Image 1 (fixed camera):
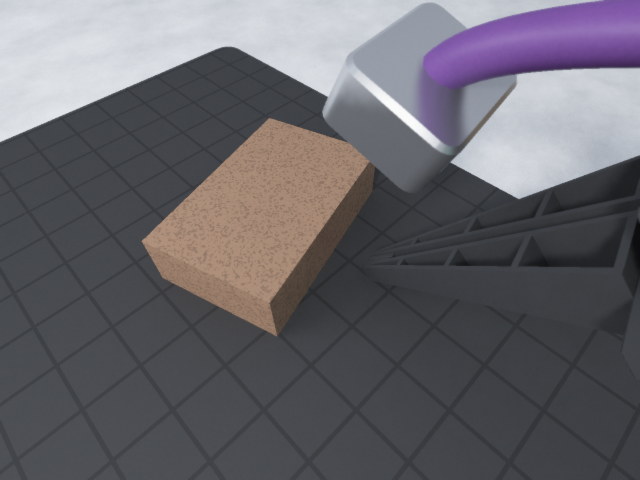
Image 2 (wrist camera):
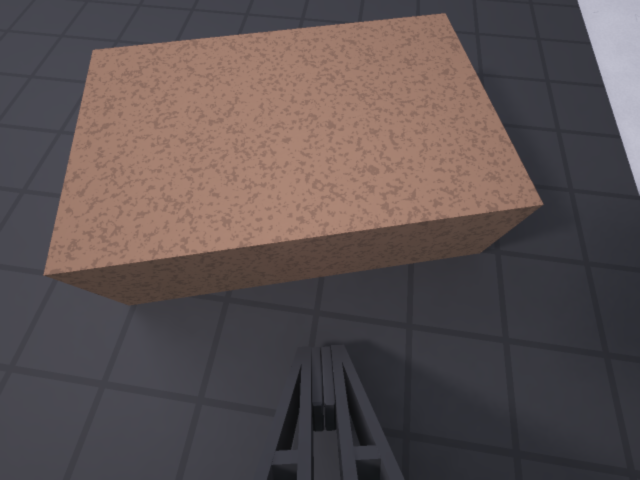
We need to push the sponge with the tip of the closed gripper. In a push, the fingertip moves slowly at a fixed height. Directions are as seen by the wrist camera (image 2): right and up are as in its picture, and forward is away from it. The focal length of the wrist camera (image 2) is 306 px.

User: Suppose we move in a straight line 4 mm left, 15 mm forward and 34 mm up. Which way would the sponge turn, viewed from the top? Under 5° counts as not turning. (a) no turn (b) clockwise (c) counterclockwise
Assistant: a
